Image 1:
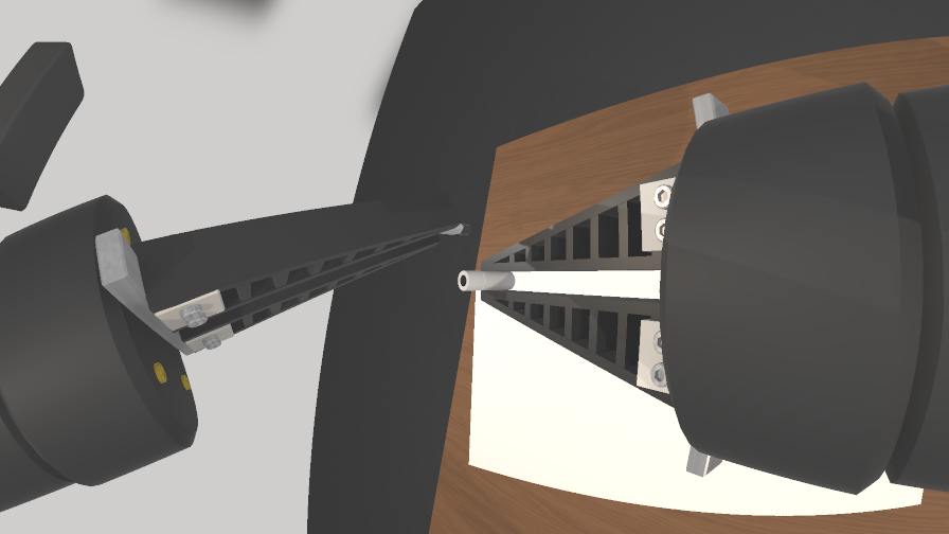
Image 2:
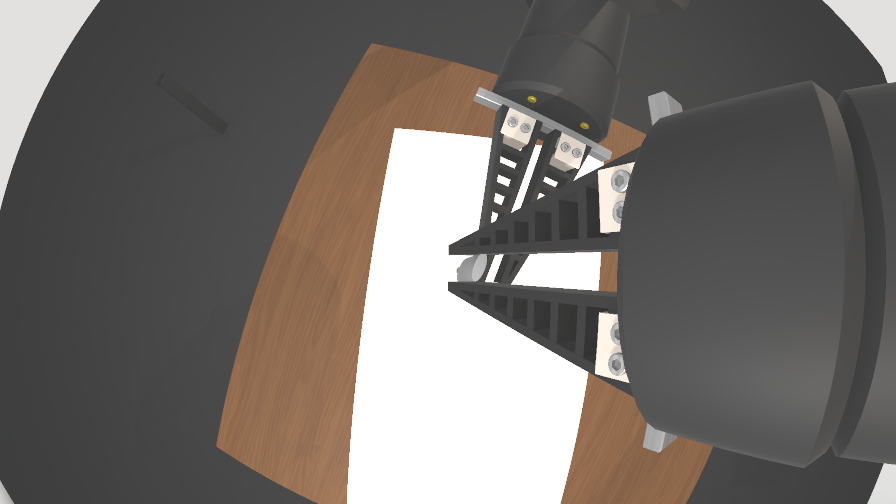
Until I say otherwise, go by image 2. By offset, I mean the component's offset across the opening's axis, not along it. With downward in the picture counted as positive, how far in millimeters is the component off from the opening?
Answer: -10.1 mm
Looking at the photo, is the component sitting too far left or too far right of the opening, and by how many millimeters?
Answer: Too far left, 18.5 mm
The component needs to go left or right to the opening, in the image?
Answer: Right
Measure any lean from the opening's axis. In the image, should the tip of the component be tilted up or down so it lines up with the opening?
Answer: up
